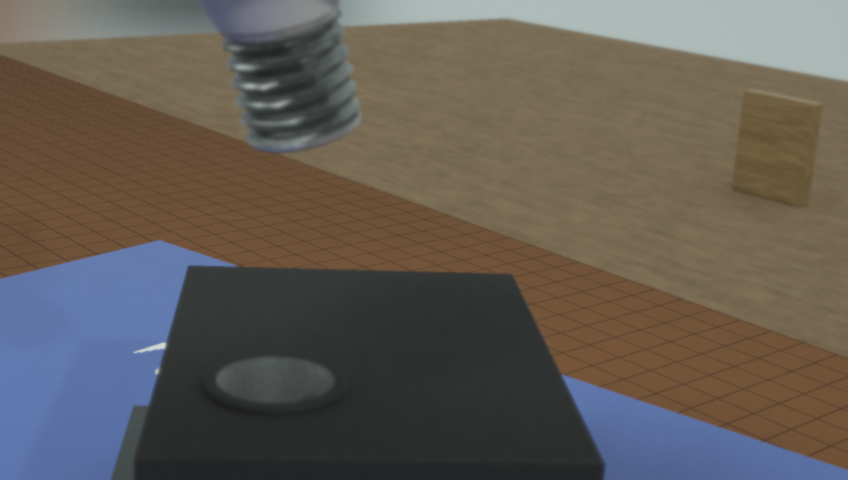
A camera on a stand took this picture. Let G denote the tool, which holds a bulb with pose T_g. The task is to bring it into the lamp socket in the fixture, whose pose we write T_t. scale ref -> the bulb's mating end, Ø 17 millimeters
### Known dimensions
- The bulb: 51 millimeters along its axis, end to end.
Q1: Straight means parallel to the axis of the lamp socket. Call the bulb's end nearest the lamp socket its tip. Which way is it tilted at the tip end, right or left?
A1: right

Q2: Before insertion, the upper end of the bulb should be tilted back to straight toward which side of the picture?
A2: Right

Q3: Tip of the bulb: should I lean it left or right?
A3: Left.

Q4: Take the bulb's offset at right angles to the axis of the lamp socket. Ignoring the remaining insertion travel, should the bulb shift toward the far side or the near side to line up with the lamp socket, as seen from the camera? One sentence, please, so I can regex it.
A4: It should shift toward the far side.

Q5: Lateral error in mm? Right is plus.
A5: 3.2 mm

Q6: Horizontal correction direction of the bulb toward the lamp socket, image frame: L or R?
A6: L

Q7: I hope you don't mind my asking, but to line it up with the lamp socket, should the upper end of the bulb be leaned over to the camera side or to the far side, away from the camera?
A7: Far side
